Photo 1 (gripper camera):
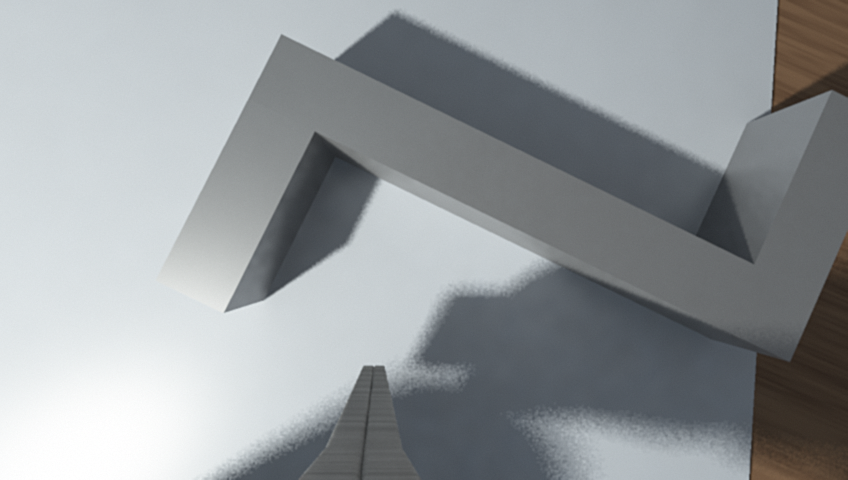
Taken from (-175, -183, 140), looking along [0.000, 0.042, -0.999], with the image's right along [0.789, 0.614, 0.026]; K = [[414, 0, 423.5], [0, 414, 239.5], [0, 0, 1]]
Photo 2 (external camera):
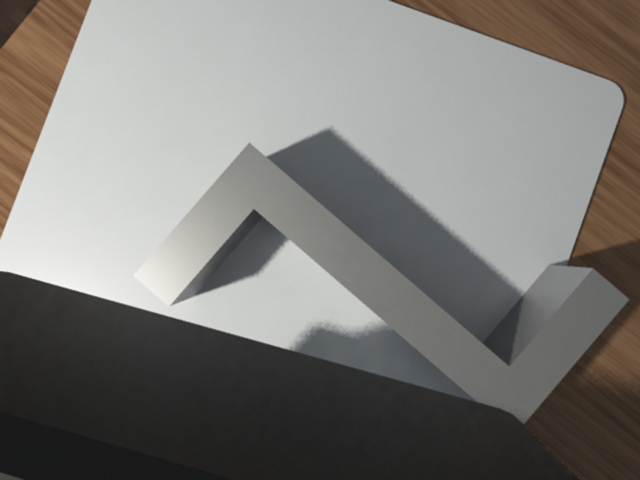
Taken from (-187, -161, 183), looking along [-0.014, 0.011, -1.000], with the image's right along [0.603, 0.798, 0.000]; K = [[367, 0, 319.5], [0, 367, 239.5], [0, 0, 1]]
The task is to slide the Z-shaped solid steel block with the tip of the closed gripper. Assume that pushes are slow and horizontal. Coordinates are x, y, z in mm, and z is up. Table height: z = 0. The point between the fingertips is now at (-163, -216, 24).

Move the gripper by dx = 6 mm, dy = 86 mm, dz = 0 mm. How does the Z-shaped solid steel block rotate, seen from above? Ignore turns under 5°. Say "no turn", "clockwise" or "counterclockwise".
no turn

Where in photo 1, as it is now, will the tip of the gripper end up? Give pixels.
(577, 147)
